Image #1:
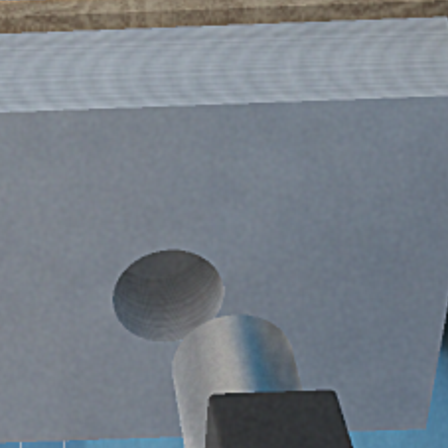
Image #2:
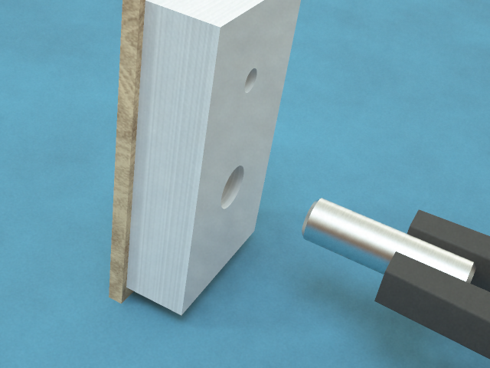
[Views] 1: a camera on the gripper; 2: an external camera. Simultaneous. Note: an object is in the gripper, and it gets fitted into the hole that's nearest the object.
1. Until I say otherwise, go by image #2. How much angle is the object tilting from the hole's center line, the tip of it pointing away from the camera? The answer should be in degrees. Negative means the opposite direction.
0
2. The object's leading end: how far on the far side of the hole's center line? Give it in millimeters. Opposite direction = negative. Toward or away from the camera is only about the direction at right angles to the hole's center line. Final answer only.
+8.3
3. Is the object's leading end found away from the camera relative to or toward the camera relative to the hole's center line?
Away
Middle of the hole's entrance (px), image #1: (168, 296)
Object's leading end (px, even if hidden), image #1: (231, 357)
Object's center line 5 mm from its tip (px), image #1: (237, 385)
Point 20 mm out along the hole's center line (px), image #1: (185, 397)
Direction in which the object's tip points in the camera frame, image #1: [0.00, -0.65, 0.76]
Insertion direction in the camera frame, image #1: [0.00, -0.65, 0.76]
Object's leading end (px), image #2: (309, 217)
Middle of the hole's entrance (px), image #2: (232, 187)
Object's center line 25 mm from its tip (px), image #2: (390, 252)
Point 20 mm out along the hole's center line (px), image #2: (295, 214)
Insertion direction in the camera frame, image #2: [-0.88, -0.38, 0.30]
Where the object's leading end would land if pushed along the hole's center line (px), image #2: (241, 187)
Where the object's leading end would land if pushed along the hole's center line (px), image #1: (207, 245)
